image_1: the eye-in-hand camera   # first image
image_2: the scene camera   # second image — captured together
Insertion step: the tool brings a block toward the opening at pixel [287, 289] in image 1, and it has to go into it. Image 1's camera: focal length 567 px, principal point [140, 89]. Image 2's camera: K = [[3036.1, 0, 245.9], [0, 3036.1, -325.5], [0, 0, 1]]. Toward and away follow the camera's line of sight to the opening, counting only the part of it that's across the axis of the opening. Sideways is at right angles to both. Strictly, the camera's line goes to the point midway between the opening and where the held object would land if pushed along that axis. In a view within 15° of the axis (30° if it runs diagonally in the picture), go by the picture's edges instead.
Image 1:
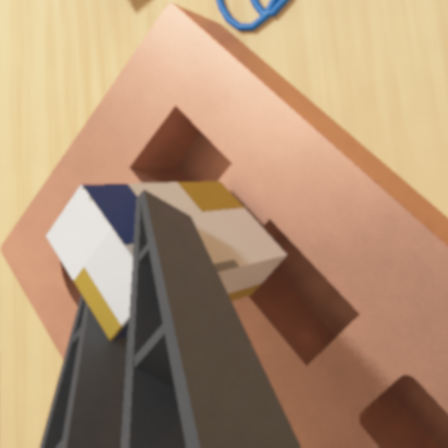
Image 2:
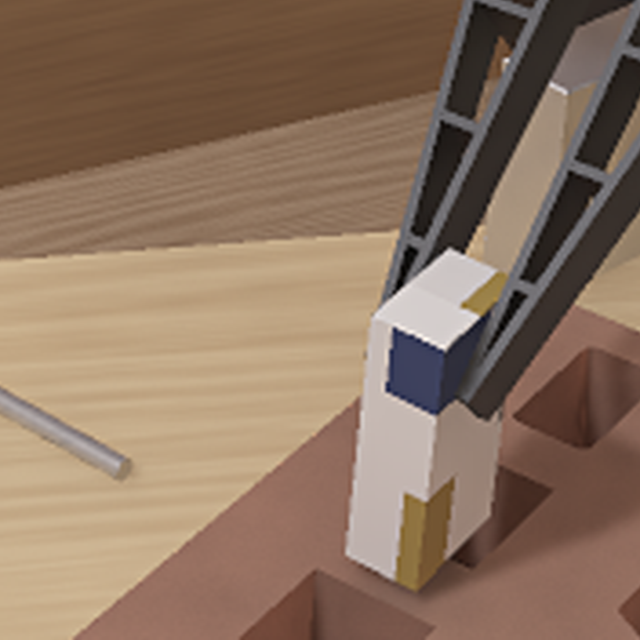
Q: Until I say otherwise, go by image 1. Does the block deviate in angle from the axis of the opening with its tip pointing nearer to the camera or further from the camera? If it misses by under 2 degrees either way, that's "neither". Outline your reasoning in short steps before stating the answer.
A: If it were straight, the block would be seen about 28° from end-on
It's seen about 31° from end-on
Its back end leans 31 - 28 = 3° further from the camera, so its tip points nearer to the camera
So: nearer

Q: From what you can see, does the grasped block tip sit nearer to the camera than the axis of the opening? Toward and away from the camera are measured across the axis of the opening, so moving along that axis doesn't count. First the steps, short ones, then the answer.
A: Image 1: tip at [235, 236], opening at [287, 289]
Image 2: tip at [418, 537], opening at [470, 508]
Let g be the gap along the axis, d the offset away from image 1's camera, and s the offset downward in image 1
s ≈ -18.5 mm
In image 1 it looks 7.6 mm out along the axis: 0.42 g + 0.9 d + 0.11 s = 7.6
In image 2 it looks -7.2 mm out along the axis: 0.8 g - 0.49 d + 0.34 s = -7.2
Solving: g = 4.2 mm, d = 8.7 mm
So: no

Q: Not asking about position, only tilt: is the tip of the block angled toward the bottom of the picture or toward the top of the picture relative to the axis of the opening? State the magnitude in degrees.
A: 1 degree down

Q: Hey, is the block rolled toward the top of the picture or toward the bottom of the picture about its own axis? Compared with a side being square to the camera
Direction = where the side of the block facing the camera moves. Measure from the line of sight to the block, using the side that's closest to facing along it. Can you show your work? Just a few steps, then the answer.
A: Across its tip, its midline runs from [205, 200] to [269, 275]
Square to the camera, that would run from [226, 187] to [246, 287]
So it's rolled about 34° toward the top of the picture
So: up
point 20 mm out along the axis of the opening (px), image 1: [257, 301]
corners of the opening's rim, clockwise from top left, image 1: [269, 218], [360, 314], [306, 366], [225, 268]
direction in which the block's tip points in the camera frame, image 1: [0.64, 0.11, 0.76]
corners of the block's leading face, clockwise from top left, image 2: [345, 556], [421, 483], [489, 518], [415, 593]
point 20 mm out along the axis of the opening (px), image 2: [477, 431]
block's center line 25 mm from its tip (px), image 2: [429, 442]
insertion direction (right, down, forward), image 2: [-0.06, 0.93, 0.37]
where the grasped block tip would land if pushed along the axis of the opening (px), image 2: [416, 553]
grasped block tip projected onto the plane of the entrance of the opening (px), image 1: [242, 235]
